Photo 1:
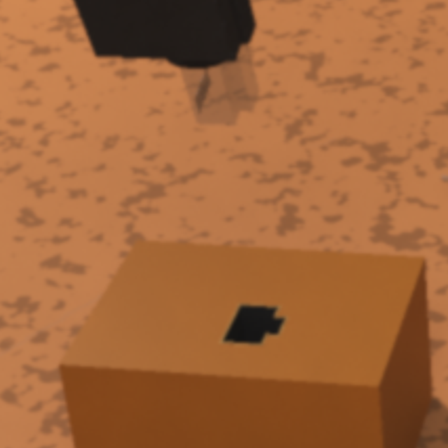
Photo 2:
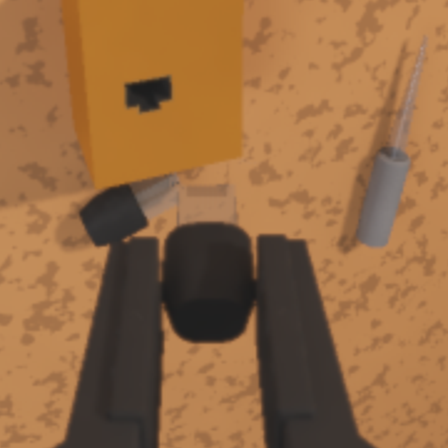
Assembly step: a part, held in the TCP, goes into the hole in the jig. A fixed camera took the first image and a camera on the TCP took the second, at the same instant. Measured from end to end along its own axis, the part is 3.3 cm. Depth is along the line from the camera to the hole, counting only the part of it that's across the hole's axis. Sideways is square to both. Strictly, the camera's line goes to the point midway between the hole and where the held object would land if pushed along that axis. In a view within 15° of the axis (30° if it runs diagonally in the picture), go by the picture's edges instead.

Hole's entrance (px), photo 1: (250, 324)
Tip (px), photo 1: (224, 100)
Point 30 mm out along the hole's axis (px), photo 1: (233, 179)
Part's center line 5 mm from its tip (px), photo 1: (218, 79)
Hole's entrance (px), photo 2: (148, 91)
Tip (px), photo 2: (206, 197)
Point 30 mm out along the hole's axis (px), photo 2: (184, 156)
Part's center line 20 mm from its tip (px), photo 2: (208, 266)
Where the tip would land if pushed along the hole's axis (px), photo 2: (148, 92)
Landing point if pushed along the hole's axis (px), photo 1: (251, 324)
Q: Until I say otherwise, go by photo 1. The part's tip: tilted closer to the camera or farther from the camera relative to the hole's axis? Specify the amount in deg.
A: 18° farther
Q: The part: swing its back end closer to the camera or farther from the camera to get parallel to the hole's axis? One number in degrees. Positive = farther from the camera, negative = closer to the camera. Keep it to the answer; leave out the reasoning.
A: 18
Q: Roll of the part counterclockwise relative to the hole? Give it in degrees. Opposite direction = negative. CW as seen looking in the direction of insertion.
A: 0
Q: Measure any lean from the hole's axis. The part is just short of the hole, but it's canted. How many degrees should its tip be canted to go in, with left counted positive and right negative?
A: +7°
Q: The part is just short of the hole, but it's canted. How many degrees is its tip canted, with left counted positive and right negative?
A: -7°
